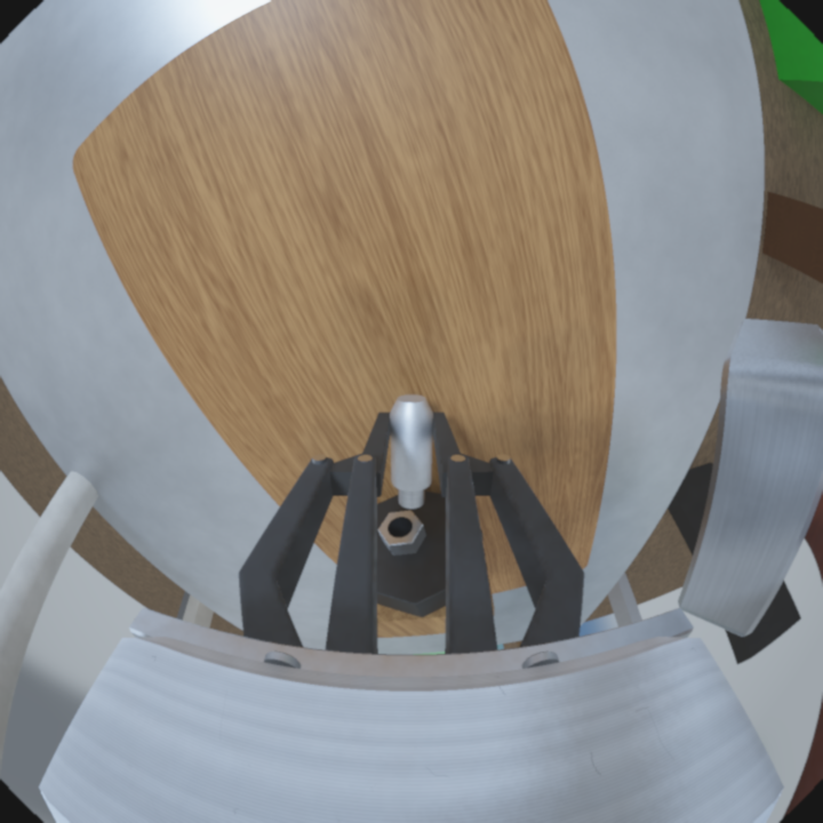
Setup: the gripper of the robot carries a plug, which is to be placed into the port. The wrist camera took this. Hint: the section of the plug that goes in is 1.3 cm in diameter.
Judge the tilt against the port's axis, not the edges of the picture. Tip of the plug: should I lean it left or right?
Right.

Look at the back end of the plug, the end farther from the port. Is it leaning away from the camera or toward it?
Away

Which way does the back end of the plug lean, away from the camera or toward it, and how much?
Away from the camera, 16 degrees.

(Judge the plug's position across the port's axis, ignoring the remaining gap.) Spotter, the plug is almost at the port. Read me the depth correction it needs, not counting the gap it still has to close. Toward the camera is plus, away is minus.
+2.9 mm

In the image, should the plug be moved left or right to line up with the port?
Left

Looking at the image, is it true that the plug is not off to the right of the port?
No
